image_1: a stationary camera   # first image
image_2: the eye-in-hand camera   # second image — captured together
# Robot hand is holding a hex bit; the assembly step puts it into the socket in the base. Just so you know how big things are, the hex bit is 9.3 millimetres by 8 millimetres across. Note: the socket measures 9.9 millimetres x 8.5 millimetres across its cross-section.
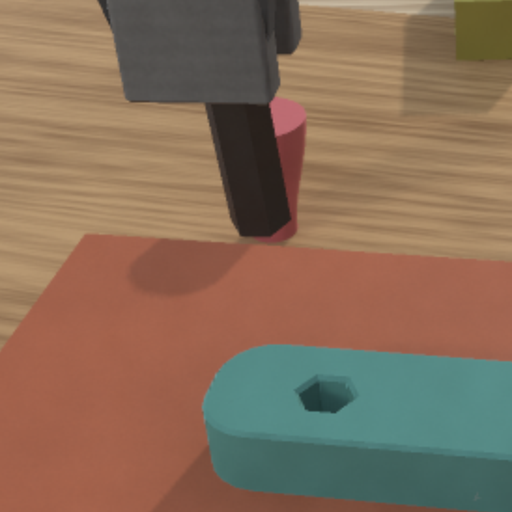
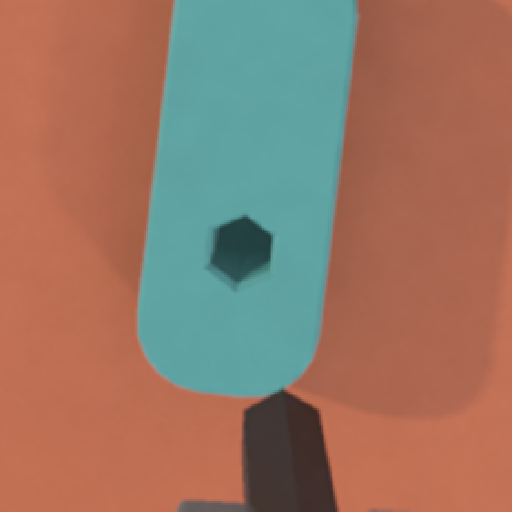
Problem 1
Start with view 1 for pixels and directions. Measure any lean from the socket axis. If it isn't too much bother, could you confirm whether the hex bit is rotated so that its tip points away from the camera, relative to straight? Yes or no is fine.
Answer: Yes
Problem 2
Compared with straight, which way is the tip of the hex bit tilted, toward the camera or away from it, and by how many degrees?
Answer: Away from the camera, 6°
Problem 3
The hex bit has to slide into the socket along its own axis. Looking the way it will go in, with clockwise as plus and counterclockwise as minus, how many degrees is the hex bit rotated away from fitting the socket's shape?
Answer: -4°
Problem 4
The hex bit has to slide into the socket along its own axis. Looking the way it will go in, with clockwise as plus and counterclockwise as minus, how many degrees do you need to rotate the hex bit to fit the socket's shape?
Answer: +4°
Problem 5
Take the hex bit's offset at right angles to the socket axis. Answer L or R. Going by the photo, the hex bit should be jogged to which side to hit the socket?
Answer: R
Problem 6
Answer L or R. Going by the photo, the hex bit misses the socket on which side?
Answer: L
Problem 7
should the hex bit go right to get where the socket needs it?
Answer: yes
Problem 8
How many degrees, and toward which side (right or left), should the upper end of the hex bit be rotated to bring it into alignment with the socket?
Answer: 3° to the right
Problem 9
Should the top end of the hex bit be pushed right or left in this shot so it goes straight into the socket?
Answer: Right.
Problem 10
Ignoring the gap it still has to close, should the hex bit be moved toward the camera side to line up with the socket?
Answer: No
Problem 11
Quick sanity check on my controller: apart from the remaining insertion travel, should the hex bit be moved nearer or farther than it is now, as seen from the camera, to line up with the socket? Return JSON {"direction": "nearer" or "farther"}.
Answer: {"direction": "farther"}
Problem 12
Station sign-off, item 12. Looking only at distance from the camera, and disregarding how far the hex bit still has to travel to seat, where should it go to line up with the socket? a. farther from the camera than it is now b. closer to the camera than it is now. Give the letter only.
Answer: a
